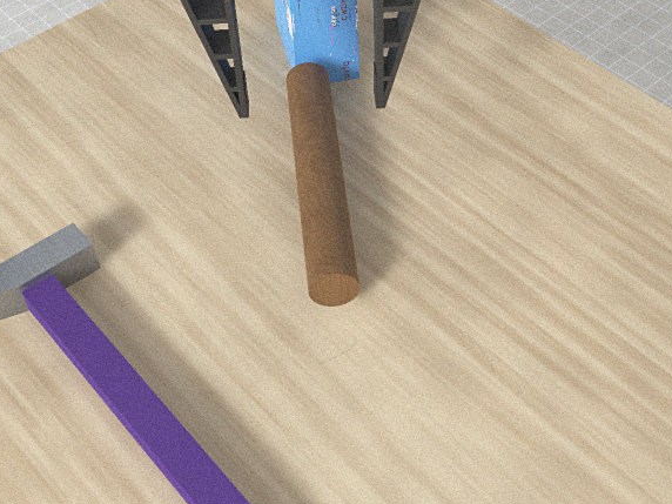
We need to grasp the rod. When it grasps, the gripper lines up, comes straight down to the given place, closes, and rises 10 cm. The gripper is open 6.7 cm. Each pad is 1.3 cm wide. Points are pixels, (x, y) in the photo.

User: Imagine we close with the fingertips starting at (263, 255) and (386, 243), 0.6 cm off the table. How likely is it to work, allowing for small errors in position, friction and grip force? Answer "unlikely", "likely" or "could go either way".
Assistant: likely
